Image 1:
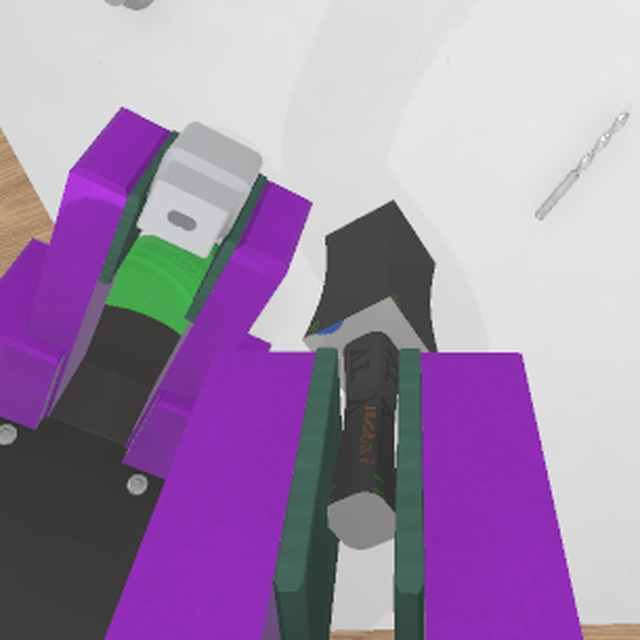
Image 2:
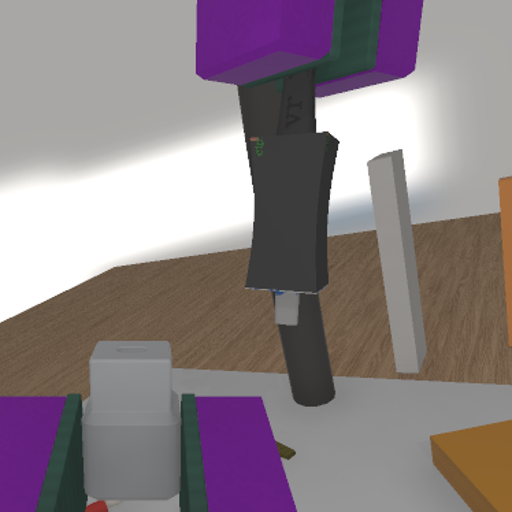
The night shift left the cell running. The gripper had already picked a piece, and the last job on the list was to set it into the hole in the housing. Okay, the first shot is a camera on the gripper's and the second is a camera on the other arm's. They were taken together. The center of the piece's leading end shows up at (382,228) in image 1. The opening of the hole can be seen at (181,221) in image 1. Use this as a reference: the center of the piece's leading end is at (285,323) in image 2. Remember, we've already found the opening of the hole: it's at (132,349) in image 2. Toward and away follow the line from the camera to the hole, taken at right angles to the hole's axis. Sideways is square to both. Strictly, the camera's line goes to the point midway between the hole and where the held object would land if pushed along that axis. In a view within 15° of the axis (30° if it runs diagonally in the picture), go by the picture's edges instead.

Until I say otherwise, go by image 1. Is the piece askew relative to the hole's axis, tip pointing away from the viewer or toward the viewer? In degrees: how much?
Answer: Away, 1°
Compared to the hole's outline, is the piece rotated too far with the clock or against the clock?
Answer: with
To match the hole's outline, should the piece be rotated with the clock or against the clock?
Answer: against
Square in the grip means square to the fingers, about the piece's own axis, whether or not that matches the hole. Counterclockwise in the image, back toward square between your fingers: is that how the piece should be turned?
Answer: No
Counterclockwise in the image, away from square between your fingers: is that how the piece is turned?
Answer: Yes
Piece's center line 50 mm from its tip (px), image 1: (366,461)
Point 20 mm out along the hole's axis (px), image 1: (140,290)
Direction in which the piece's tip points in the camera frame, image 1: [0.01, -0.46, 0.89]
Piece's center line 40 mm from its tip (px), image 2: (298,99)
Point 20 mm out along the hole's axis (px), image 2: (130,221)
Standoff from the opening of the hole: 0 mm
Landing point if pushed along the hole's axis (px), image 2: (285,324)
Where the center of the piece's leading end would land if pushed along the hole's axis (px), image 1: (382,227)
